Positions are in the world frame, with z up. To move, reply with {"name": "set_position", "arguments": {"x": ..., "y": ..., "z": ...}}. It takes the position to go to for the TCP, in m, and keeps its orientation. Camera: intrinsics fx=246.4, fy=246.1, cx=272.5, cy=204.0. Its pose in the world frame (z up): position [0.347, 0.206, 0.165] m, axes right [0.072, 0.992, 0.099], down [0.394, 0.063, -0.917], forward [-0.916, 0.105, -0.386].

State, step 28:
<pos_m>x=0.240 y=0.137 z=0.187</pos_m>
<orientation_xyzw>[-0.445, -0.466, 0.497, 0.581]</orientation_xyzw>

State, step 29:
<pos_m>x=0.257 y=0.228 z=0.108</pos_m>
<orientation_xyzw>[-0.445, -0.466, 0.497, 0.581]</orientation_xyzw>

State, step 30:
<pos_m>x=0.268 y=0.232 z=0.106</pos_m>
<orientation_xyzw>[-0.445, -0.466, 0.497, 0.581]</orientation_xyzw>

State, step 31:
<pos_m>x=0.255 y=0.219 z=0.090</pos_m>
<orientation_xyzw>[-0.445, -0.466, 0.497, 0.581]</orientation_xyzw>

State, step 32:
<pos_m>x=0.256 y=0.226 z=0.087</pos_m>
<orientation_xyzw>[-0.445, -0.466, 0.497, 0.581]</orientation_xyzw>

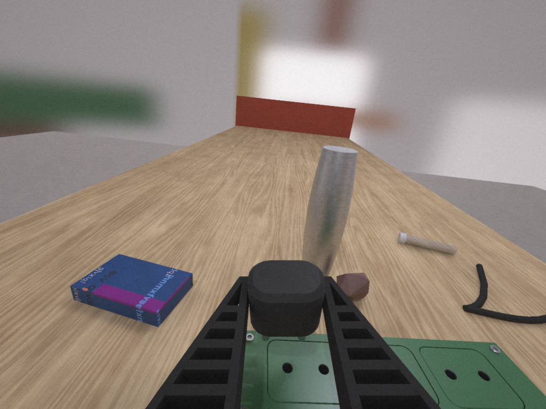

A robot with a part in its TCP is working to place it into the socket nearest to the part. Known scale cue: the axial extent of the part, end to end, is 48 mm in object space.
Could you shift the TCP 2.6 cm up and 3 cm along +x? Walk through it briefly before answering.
Now at x=0.256 y=0.226 z=0.087
Move by x=0.030 y=0.000 z=0.026
x: 0.256 + 0.030 = 0.286
y: 0.226 + 0.000 = 0.226
z: 0.087 + 0.026 = 0.113
Answer: {"name": "set_position", "arguments": {"x": 0.286, "y": 0.226, "z": 0.113}}
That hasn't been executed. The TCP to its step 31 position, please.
{"name": "set_position", "arguments": {"x": 0.255, "y": 0.219, "z": 0.090}}
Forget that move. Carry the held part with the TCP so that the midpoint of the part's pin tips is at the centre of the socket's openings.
{"name": "set_position", "arguments": {"x": 0.265, "y": 0.238, "z": 0.075}}
